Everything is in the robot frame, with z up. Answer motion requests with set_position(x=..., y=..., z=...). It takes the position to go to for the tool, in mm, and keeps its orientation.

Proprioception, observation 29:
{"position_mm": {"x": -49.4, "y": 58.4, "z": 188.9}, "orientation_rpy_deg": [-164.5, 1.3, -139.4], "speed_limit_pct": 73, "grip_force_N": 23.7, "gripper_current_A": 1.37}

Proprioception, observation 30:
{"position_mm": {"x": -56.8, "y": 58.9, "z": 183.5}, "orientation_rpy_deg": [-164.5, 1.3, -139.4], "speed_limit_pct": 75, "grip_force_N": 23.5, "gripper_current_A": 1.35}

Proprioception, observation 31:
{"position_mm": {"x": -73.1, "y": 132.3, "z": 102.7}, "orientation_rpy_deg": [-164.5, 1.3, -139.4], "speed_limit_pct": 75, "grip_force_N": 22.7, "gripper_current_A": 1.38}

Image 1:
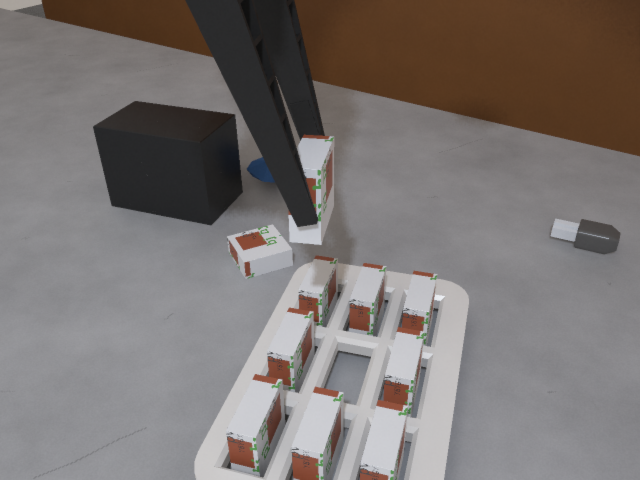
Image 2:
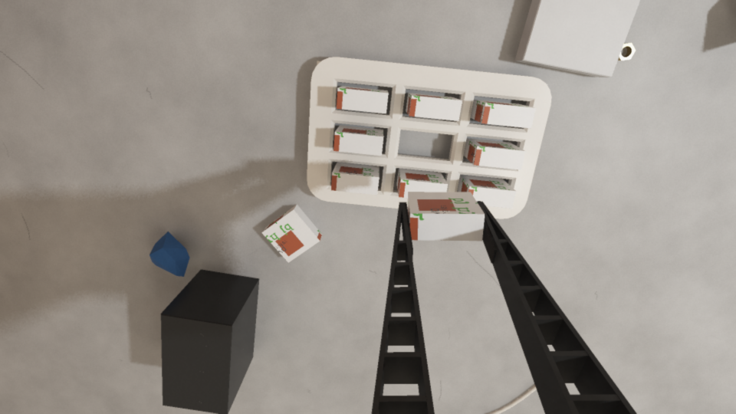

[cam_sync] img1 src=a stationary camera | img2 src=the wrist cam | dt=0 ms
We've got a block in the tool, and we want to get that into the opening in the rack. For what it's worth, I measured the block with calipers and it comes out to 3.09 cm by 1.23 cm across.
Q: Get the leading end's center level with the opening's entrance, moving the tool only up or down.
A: set_position(x=-73.1, y=132.3, z=25.2)

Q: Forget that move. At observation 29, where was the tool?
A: {"x": -49.4, "y": 58.4, "z": 188.9}

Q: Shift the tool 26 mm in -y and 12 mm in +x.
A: set_position(x=-61.1, y=106.3, z=102.7)
